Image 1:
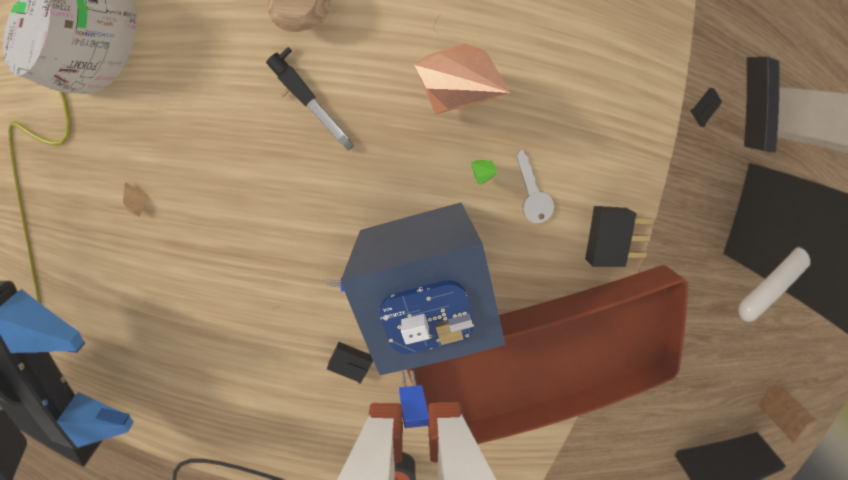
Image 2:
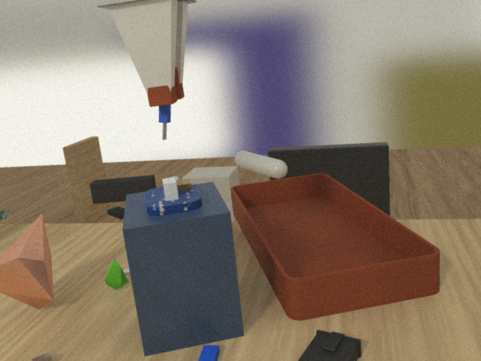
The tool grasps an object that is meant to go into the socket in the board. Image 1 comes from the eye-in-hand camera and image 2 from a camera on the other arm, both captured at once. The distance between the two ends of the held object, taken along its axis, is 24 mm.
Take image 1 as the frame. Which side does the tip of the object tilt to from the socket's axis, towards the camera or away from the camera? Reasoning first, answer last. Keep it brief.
Tip at (407, 372)
20 mm back along its center line: (414, 414)
If it were straight, that would be at (407, 409)
The difference has a component of 5.5 px away from the camera
At about 2.1 px/mm, that's 5.5 / 2.1 = 2.6 mm
Its tail end leans asin(2.6 / 20) = 7° that way, so its tip points towards the camera
Answer: Towards
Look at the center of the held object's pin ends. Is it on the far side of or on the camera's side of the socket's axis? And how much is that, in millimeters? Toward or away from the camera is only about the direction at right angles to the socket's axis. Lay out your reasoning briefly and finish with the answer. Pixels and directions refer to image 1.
Image 1: tip at (407, 372), socket at (415, 335)
Image 2: tip at (164, 139), socket at (169, 180)
Let g be the gap along the axis, d the offset away from image 1's camera, and s the offset to the right in image 1
s ≈ -3.4 mm
In image 1 it looks 13.6 mm out along the axis: 0.55 g + 0.83 d + 0.02 s = 13.6
In image 2 it looks 21.1 mm out along the axis: 0.97 g - 0.06 d + 0.24 s = 21.1
Solving: g = 22.7 mm, d = 1.4 mm
Answer: Far side, 1.4 mm
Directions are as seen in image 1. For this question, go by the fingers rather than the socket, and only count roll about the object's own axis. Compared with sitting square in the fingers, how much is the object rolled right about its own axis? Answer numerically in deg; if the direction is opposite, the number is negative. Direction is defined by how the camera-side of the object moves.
1
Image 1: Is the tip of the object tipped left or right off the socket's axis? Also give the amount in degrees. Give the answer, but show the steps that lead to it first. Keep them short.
Tip at (407, 372)
20 mm back along its center line: (414, 414)
If it were straight, that would be at (407, 409)
The difference has a component of 7.6 px right
At about 3.05 px/mm, that's 7.6 / 3.05 = 2.5 mm
Its tail end leans asin(2.5 / 20) = 7° that way, so its tip points left
Answer: Left, 7°
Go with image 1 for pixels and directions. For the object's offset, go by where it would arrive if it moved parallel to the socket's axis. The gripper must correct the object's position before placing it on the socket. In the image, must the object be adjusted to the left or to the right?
To the right
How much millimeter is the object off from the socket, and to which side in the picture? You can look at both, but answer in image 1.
3.4 mm to the left
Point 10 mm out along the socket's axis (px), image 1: (415, 349)
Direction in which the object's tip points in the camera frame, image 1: [-0.17, -0.44, 0.88]
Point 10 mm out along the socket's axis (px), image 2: (166, 162)
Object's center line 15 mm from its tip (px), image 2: (164, 110)
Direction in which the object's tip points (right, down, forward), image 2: [-0.04, 0.99, 0.15]
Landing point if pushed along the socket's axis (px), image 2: (170, 181)
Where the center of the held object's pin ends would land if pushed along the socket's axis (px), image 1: (407, 338)
